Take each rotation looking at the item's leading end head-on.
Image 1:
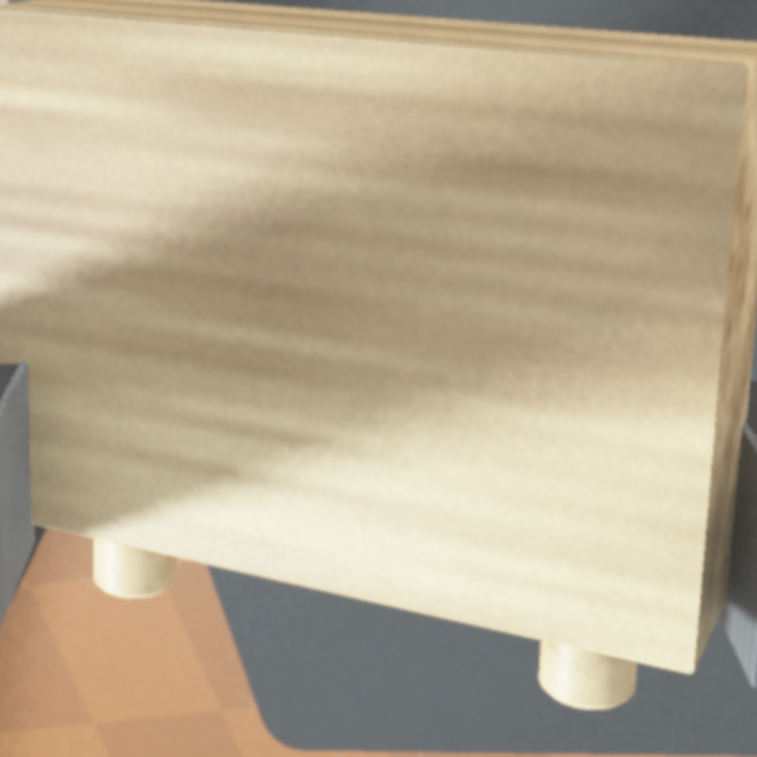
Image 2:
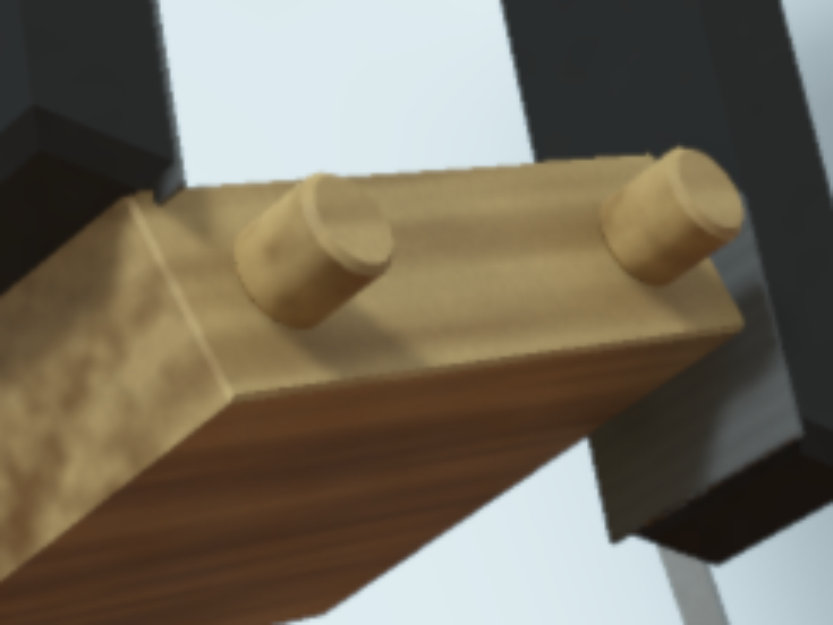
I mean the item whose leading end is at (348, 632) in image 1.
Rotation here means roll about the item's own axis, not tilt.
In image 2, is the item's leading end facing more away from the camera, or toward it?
Toward

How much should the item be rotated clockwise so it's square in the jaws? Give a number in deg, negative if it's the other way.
23.4
